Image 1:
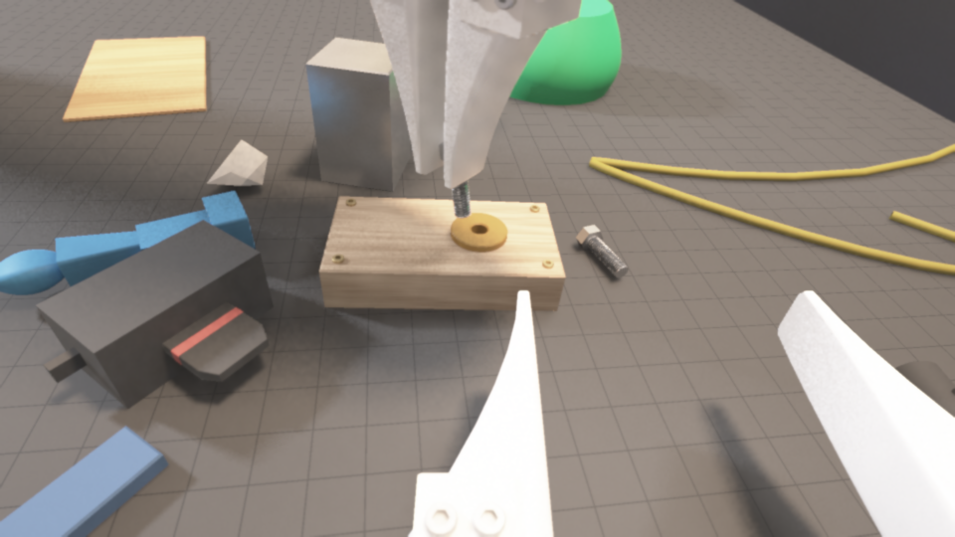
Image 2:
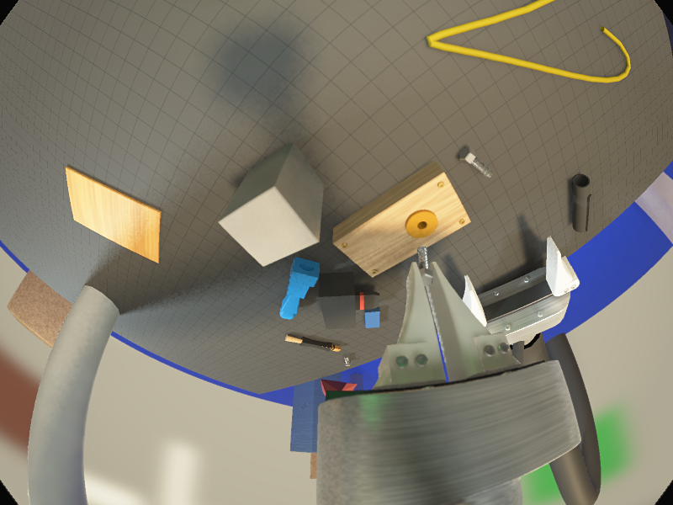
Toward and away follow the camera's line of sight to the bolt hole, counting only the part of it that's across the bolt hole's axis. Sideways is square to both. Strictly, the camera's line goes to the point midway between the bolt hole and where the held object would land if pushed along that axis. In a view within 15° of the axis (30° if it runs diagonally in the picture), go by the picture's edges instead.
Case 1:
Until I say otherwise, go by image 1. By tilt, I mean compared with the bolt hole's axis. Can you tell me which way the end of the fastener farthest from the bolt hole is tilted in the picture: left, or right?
Left
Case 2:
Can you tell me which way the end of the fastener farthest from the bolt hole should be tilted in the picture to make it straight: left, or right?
Right
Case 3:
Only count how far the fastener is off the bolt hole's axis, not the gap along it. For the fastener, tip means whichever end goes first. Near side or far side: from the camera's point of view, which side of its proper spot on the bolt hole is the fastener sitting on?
Near side
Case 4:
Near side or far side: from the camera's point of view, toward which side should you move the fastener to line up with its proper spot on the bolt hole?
Far side
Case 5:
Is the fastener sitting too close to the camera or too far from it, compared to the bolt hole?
Too close
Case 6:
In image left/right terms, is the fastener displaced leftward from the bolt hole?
Yes
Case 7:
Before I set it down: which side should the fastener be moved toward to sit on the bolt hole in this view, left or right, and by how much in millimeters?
Right, 6.3 millimeters
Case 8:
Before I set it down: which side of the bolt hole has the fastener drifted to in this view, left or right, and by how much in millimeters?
Left, 6.3 millimeters
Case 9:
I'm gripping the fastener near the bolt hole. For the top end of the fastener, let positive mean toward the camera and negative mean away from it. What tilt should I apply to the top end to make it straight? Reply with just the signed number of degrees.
6
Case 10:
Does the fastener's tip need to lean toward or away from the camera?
It needs to lean away from the camera.
